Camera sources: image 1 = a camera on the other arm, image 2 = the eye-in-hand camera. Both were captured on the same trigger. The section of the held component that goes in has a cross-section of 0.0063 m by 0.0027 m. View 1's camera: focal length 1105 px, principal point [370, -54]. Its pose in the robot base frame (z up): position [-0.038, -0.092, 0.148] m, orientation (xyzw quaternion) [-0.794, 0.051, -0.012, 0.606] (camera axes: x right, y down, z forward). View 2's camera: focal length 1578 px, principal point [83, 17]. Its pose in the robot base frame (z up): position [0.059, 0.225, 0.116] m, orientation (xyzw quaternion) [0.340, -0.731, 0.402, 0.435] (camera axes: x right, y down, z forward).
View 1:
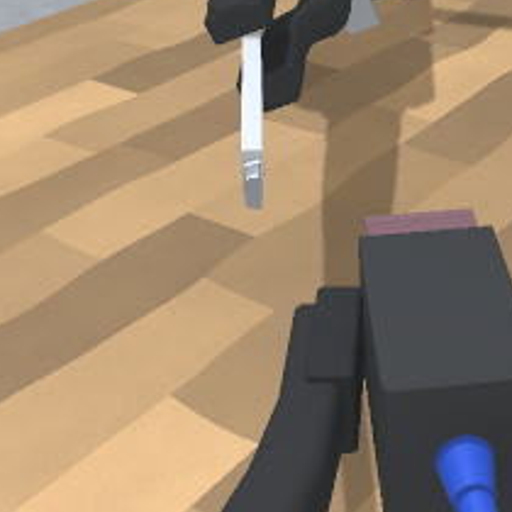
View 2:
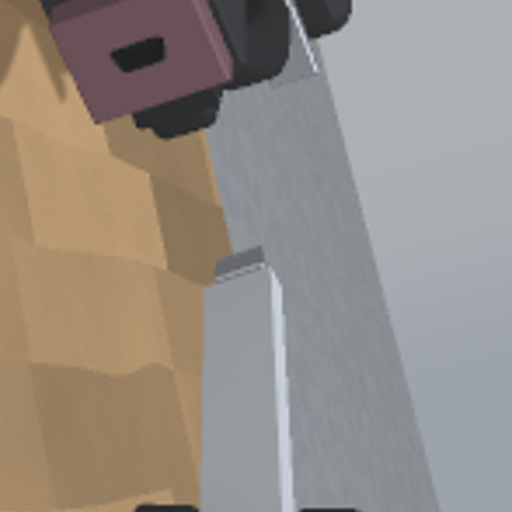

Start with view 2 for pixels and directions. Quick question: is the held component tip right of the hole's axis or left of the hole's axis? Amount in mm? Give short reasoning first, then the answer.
Tip at [242, 260], hole at [139, 55]
Gap along the axis ≈ 15.9 mm
Pushed straight in, it lands at [241, 193]
Its miss has a component of 108.6 px right
Scale that way ≈ 7.74 px/mm
Offset = 108.6 / 7.74 = 14.0 mm
=> Right, 14.0 mm
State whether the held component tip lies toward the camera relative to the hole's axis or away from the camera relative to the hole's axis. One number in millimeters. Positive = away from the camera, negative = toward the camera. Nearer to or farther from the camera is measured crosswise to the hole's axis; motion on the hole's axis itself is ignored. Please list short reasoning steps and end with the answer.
View 2: tip at [242, 260], hole at [139, 55]
View 1: tip at [253, 193], hole at [419, 267]
Let g be the gap along the axis, d the offset away from view 2's camera, and s the offset to the right in view 2
s ≈ 14.0 mm
In view 2 it looks 23.7 mm out along the axis: 0.45 g + 0.89 d - 0.07 s = 23.7
In view 1 it looks 16.6 mm out along the axis: 0.59 g - 0.2 d + 0.78 s = 16.6
Solving: g = 16.2 mm, d = 19.5 mm
=> 19.5
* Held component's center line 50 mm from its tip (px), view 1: [252, 56]
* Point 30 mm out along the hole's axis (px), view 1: [394, 162]
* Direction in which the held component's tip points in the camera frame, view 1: [0.10, 0.33, -0.94]
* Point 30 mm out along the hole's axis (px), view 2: [124, 176]
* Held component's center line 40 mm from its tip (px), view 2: [246, 486]
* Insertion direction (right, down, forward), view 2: [0.09, -0.43, 0.90]
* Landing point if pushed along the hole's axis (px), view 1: [252, 253]
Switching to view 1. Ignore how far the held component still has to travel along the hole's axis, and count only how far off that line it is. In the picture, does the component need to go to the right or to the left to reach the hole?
It needs to go to the right.
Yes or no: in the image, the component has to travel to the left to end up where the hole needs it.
No
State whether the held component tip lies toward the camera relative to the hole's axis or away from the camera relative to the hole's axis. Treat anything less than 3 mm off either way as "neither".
Toward
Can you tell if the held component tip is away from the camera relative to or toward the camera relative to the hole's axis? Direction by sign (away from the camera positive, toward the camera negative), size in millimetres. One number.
-6.1
